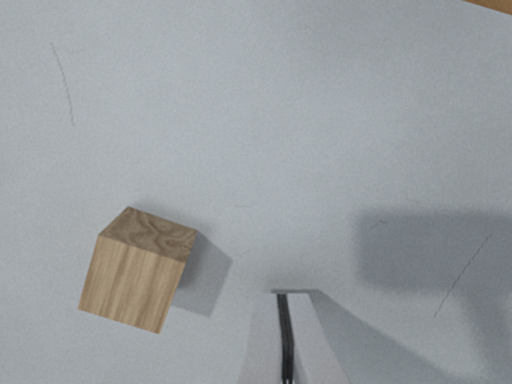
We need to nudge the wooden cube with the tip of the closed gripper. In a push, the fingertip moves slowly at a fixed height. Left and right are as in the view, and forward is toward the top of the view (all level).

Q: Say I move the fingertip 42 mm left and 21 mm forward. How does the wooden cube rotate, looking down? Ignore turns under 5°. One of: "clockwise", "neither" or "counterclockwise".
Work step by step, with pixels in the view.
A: The push goes from (281, 311) to (153, 257).
In the view, it goes mostly left.
The center of mass is at (142, 266).
The push's line passes above the center of mass.
Pushing left, above the center of mass, turns it counterclockwise.
Answer: counterclockwise
